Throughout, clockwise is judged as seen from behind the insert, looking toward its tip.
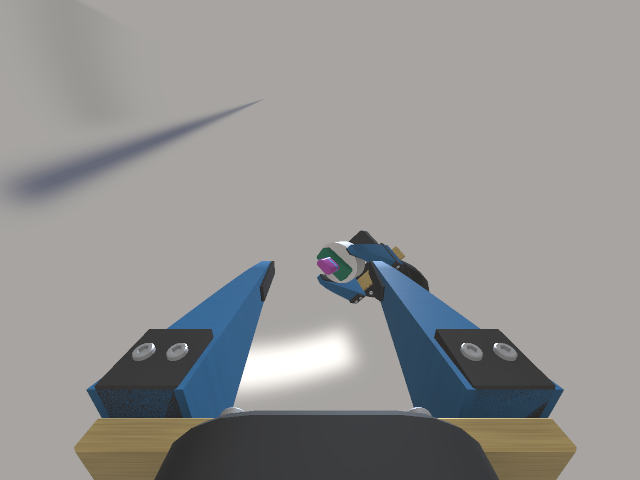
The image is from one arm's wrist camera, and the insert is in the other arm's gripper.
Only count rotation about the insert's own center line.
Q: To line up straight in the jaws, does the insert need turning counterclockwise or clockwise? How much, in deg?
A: counterclockwise, 7 degrees
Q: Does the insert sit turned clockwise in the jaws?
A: yes
